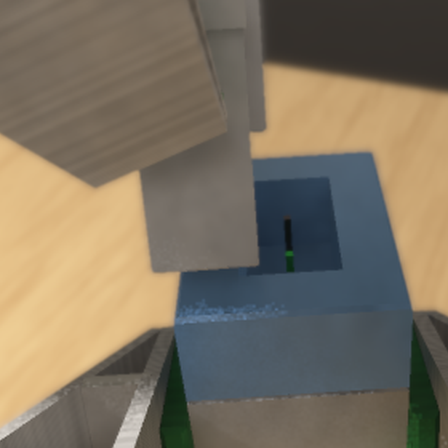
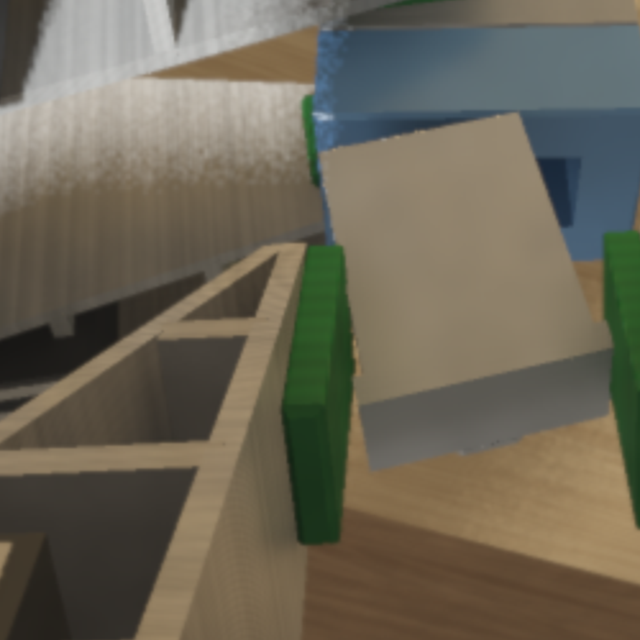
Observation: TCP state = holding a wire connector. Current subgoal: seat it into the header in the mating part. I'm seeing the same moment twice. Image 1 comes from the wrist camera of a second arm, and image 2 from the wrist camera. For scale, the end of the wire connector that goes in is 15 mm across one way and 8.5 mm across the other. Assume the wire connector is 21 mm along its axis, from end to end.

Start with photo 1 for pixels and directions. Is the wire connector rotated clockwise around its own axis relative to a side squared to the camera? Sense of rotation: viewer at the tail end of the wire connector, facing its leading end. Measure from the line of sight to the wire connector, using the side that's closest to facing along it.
Yes
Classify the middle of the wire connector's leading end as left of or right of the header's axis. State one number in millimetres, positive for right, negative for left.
-7
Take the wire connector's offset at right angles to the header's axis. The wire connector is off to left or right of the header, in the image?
Left
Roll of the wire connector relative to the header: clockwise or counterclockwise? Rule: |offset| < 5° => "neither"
neither
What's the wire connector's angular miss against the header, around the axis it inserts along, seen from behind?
3 degrees counterclockwise
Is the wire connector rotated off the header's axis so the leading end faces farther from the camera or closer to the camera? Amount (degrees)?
11° closer
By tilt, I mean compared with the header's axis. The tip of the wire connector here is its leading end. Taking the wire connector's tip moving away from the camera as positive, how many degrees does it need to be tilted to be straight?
11°
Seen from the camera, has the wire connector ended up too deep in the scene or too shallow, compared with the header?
Too shallow
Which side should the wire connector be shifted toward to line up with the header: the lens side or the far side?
the far side
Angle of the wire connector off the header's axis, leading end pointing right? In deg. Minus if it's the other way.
-1
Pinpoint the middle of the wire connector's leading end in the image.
(207,233)
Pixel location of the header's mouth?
(287,222)
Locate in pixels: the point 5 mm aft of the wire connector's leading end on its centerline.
(202,180)
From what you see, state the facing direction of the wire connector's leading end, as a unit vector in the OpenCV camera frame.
[0.04, 0.93, 0.38]
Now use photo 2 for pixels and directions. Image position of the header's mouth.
(481,194)
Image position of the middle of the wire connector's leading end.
(421,165)
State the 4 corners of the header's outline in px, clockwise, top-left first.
(384,160), (582,157), (573,227), (387,230)
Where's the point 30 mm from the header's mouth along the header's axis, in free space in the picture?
(503,560)
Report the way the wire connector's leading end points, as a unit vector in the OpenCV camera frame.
[-0.22, -0.70, 0.68]
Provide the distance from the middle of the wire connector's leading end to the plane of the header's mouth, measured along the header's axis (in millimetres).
3
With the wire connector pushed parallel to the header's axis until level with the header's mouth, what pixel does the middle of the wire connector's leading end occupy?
(421,138)
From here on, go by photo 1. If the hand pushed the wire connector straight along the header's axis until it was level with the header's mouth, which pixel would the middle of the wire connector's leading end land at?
(210,257)
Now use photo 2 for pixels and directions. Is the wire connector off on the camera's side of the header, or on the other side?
the camera's side
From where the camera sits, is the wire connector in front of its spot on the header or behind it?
in front
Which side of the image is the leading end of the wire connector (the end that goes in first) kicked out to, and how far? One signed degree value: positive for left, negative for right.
11°
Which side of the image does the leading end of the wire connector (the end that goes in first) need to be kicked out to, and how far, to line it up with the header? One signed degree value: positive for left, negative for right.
-11°
